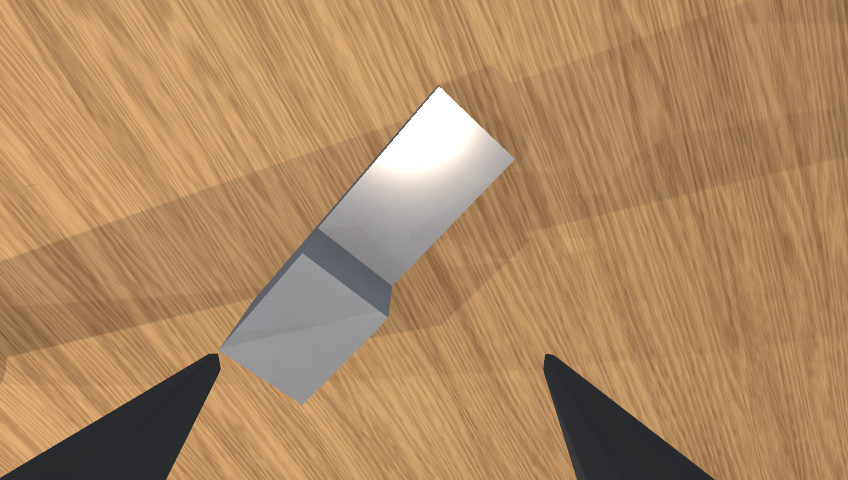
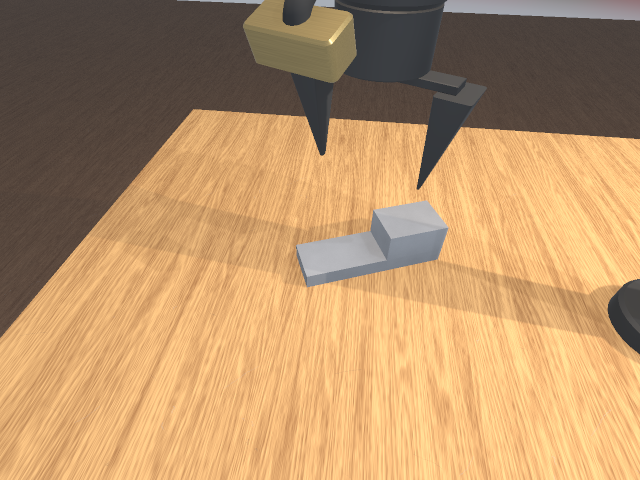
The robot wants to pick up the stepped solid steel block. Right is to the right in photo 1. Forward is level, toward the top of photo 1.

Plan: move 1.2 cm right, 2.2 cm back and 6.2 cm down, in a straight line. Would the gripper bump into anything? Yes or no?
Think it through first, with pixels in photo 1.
Path of the gripper's tip: (382, 361) to (424, 315)
Height above the table: 10.2 cm to 3.9 cm
After 6.1 cm, a finger hits the stepped solid steel block at (310, 322).
Answer: Yes

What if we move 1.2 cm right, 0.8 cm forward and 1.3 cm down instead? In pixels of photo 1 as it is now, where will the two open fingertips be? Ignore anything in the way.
(271, 312) and (574, 313)

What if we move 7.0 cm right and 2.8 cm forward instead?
(471, 268) and (819, 270)

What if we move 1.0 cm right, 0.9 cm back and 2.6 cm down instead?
(285, 337) and (551, 338)
